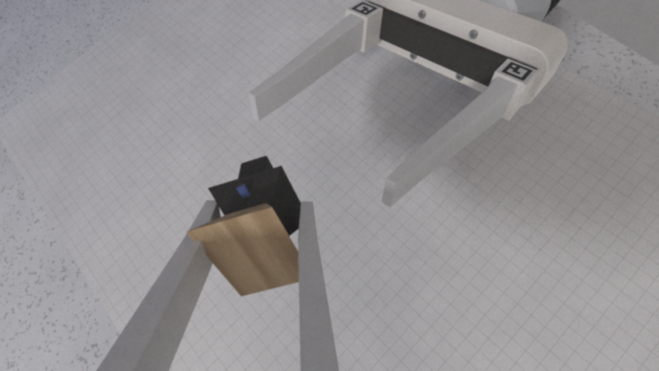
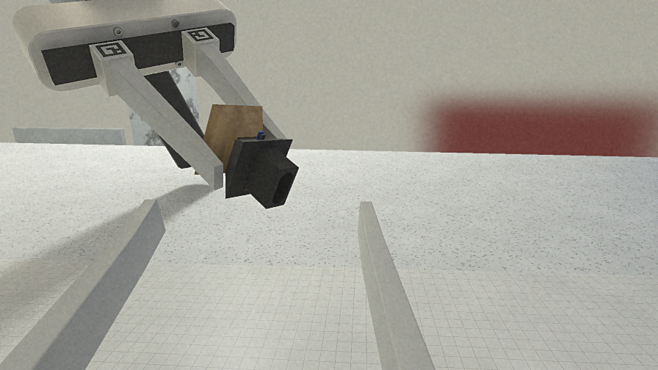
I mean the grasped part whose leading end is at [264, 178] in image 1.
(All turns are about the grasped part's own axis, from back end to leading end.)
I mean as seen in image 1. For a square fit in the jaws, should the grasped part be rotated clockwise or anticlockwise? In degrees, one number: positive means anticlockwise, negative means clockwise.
-20

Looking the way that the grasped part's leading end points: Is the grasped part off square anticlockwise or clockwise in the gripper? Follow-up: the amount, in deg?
Anticlockwise, 20°

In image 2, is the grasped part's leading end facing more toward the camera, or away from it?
Toward

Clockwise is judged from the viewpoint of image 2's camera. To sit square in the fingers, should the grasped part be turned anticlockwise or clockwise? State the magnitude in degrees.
Anticlockwise, 20°
